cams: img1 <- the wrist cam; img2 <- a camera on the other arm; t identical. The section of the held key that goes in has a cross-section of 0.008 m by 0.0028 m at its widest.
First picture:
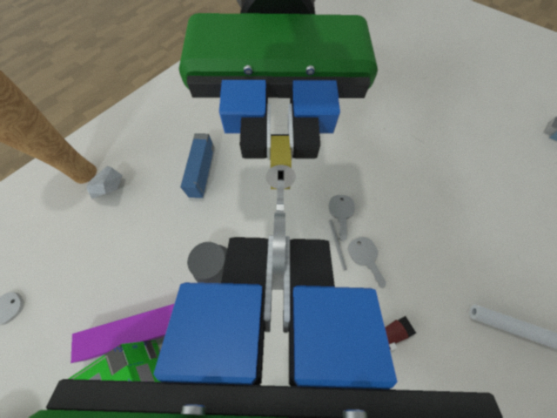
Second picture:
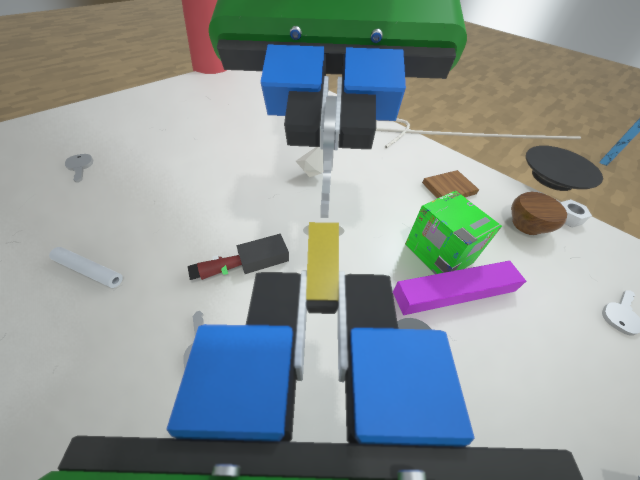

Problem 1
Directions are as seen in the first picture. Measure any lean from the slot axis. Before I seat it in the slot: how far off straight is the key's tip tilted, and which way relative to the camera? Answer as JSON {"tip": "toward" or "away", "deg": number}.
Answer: {"tip": "toward", "deg": 3}

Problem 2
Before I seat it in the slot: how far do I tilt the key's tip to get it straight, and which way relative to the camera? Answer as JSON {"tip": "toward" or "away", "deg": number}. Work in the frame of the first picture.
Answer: {"tip": "away", "deg": 3}

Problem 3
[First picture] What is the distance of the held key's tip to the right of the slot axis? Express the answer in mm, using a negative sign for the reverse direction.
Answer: 0.0

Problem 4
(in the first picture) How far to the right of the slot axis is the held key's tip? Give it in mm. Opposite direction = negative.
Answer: 0.0

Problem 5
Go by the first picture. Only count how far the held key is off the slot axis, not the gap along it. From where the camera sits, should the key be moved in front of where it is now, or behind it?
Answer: behind

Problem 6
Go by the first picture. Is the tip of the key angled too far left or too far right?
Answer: Too far right

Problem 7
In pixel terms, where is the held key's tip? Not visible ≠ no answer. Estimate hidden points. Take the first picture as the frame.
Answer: (280, 181)

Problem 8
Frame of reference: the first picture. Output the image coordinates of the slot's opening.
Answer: (280, 177)

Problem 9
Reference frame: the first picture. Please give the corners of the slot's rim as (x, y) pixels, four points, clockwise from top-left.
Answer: (277, 170), (284, 170), (283, 184), (277, 184)

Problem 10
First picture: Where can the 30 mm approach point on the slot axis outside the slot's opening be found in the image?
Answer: (282, 226)

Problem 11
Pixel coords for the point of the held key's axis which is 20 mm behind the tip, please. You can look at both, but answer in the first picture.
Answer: (279, 216)

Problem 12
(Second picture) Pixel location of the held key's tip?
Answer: (324, 216)

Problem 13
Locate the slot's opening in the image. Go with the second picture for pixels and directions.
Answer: (323, 231)

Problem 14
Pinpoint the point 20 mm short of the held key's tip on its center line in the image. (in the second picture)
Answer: (327, 168)

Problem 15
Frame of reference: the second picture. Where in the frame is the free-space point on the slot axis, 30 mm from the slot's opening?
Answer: (325, 156)

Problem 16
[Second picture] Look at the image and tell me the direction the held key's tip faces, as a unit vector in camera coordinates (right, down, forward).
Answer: [-0.06, 0.92, -0.39]

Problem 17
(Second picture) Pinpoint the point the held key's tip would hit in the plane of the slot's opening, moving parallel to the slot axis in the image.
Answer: (324, 229)

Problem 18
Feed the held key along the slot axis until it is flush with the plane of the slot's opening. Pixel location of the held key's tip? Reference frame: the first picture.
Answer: (280, 175)
